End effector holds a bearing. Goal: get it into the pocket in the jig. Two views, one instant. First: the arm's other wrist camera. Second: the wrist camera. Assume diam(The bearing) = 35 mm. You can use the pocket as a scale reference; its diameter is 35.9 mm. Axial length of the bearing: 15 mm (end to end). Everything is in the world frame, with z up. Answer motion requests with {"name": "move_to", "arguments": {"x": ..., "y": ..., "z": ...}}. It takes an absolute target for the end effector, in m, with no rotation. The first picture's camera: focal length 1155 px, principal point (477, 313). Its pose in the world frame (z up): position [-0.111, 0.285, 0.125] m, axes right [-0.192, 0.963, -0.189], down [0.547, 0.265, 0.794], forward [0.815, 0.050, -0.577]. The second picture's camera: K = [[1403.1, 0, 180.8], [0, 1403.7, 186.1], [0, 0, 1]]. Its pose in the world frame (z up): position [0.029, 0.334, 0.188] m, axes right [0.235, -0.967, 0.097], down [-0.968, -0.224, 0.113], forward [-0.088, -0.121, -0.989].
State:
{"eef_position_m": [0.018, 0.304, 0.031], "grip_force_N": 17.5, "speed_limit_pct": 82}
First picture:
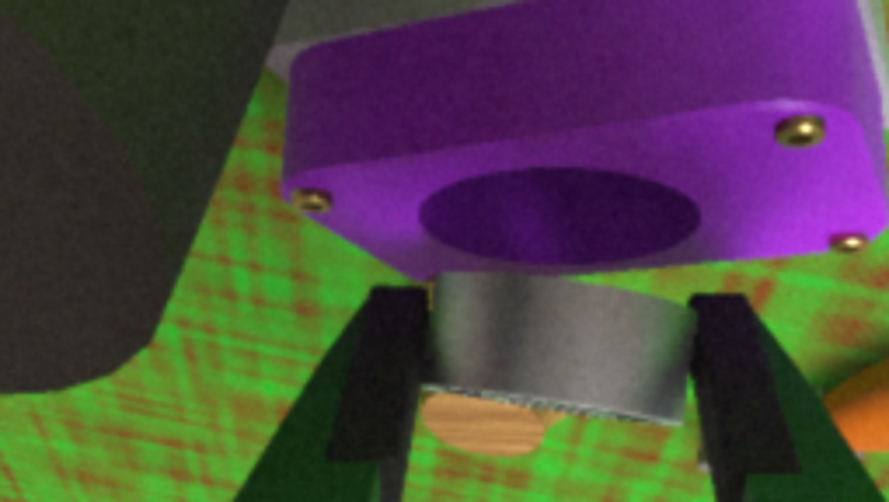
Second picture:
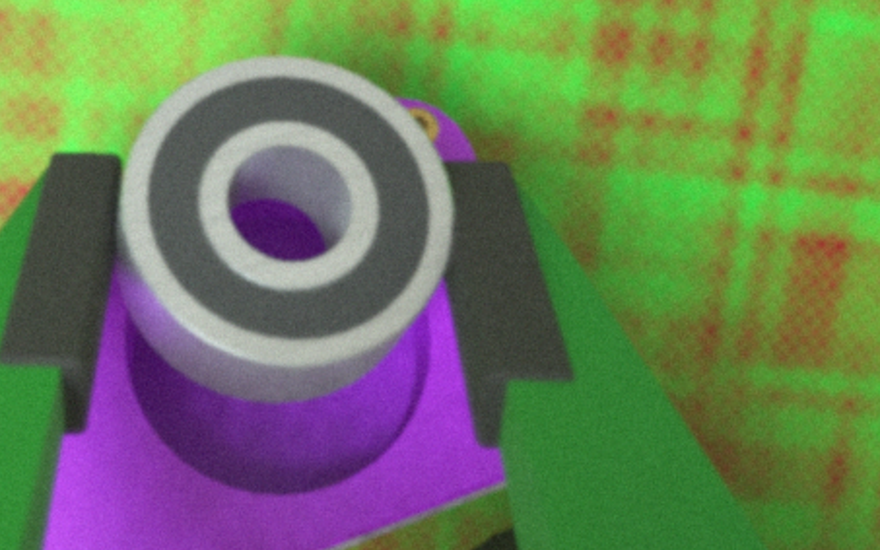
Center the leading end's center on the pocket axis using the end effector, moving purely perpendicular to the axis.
{"name": "move_to", "arguments": {"x": 0.010, "y": 0.301, "z": 0.034}}
